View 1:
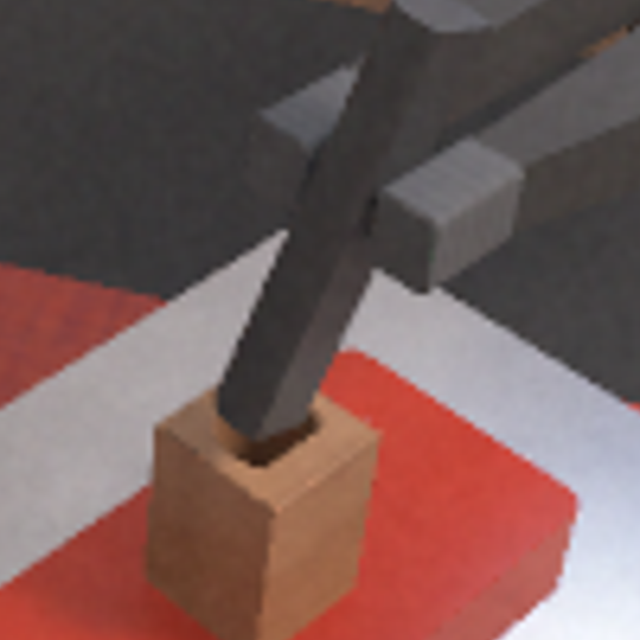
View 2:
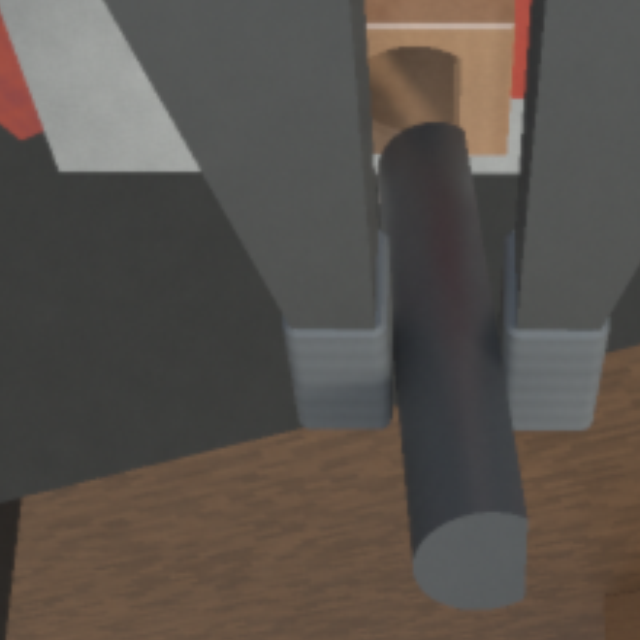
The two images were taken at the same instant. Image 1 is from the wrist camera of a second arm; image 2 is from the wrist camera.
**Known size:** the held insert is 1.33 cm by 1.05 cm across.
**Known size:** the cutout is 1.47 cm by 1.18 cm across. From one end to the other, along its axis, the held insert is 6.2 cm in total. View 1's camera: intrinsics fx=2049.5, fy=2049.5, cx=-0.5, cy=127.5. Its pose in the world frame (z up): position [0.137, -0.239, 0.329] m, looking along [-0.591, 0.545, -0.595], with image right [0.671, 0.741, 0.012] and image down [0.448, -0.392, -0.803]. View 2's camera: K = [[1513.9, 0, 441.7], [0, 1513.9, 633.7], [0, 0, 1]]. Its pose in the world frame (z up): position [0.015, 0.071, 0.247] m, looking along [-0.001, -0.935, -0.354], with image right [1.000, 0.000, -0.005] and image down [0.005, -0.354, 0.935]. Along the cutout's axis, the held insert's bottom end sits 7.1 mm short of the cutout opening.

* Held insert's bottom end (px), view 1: x=259, y=415
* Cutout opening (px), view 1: x=267, y=427
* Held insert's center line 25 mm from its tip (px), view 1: x=328, y=264
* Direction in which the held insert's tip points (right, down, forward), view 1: [-0.31, 0.85, 0.44]
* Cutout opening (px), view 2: x=415, y=95
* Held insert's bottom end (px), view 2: x=432, y=172
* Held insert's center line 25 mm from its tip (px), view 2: x=450, y=306
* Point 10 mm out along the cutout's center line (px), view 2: x=414, y=166
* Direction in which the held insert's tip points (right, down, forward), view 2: [-0.08, -0.77, 0.63]
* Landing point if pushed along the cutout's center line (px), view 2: x=433, y=123
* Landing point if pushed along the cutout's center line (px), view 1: x=254, y=452
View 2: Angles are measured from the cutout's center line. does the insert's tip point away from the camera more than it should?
yes
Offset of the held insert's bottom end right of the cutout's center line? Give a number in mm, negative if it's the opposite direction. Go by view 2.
+2.1
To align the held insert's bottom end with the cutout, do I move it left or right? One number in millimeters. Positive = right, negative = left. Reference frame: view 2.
-2.1
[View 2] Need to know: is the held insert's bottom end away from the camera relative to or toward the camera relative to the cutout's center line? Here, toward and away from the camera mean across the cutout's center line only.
Away
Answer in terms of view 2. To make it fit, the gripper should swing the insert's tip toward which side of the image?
Right
